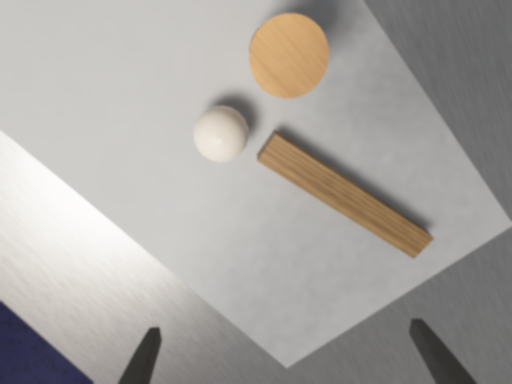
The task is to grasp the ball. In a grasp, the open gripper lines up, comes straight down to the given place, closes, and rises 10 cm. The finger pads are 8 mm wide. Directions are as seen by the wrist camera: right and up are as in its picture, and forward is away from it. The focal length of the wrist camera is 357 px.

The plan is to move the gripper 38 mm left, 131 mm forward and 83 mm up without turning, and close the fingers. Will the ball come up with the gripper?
No
